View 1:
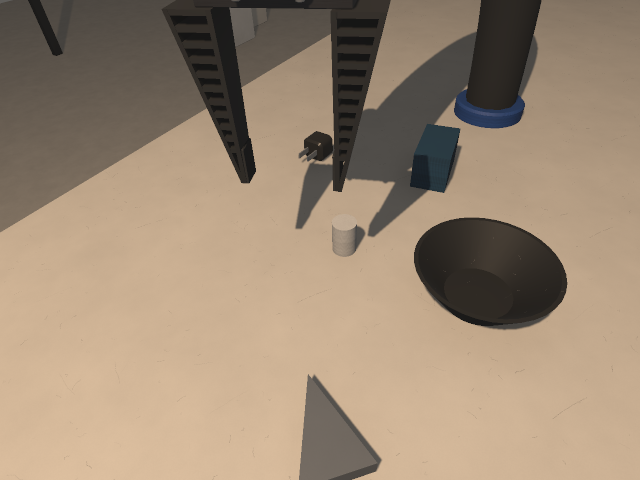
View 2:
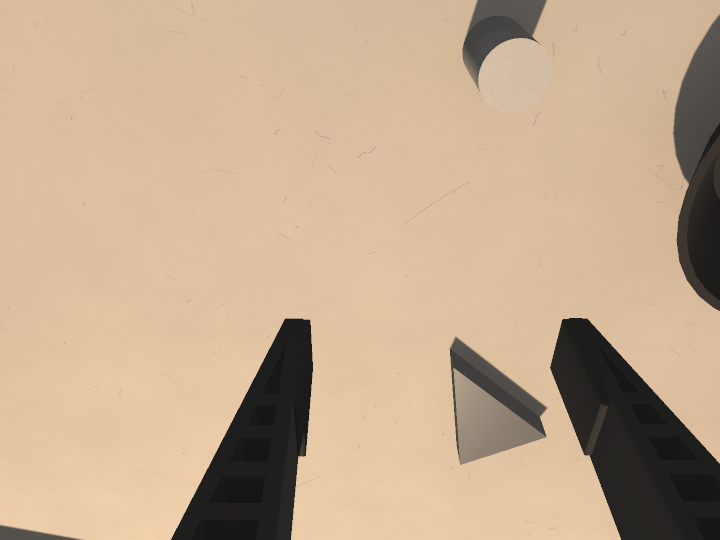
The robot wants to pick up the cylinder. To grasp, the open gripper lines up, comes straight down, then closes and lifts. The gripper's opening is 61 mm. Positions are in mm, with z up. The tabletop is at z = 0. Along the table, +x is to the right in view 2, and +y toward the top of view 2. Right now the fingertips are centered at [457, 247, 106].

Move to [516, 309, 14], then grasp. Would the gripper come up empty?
Yes

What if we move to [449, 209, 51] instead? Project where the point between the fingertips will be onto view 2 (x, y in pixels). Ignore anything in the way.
[385, 323]

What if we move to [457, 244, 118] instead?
[438, 387]
